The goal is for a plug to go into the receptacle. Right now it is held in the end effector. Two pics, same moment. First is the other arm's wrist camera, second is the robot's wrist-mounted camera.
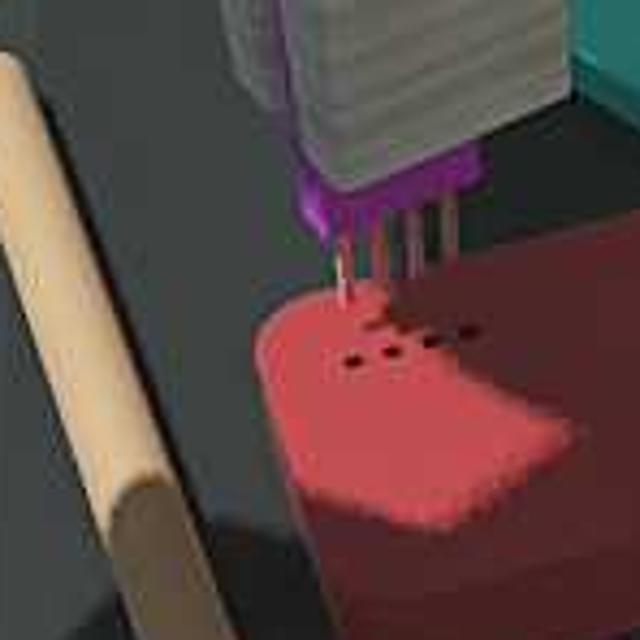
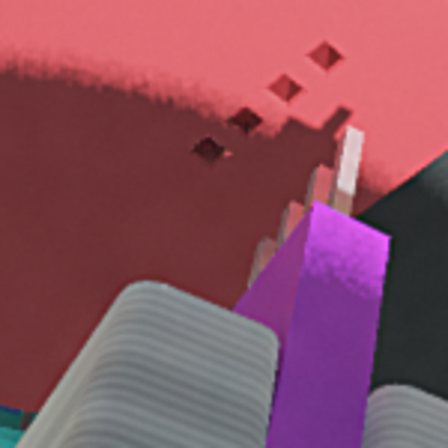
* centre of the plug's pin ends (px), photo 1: (400, 279)
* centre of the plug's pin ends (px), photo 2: (308, 191)
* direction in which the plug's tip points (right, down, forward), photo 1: [0.04, 0.58, 0.81]
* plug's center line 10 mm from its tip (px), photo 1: (391, 190)
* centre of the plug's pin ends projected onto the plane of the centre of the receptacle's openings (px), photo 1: (405, 311)
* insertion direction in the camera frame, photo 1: [0.09, 0.60, 0.79]
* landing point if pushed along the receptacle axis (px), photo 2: (313, 153)
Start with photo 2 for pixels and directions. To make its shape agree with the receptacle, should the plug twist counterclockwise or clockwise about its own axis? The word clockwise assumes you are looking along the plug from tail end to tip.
clockwise
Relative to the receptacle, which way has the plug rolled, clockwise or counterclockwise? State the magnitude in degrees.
counterclockwise, 15 degrees
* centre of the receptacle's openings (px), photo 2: (265, 106)
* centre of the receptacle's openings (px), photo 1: (411, 345)
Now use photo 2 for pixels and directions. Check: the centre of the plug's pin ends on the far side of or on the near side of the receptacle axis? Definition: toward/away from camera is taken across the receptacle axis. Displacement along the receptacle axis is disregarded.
far side
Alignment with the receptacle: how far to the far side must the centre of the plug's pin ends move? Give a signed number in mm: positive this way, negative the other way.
-3.2
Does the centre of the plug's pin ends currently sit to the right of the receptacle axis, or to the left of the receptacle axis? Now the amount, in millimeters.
right, 3.3 mm
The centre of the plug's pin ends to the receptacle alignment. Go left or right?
left
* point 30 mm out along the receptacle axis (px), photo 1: (367, 62)
